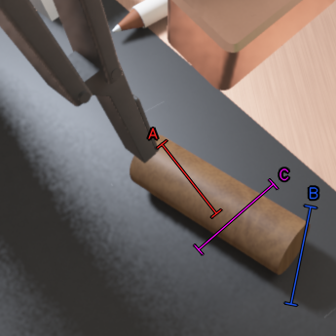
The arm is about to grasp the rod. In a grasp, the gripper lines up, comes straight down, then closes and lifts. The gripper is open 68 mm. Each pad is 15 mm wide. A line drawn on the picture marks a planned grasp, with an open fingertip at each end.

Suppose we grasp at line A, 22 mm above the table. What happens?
A finger hits the rod on the way in.
